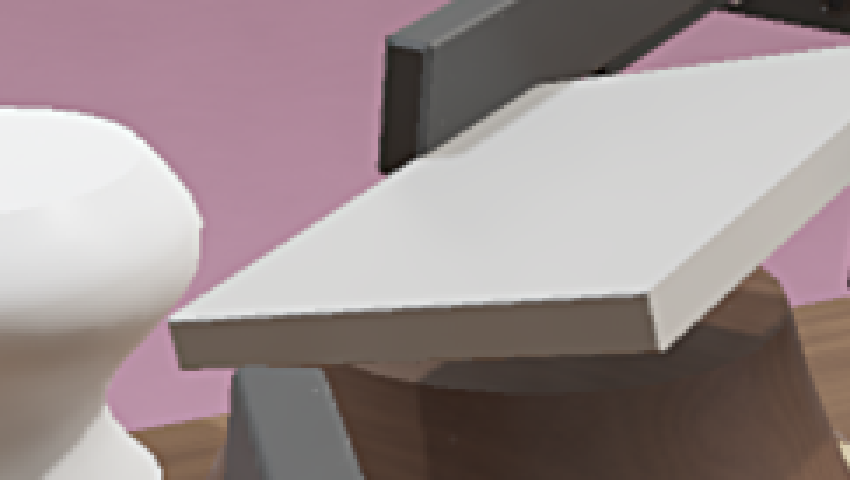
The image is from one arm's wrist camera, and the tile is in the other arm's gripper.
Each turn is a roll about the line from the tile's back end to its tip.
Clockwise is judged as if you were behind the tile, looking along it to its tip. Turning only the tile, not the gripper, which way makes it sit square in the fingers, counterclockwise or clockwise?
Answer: counterclockwise
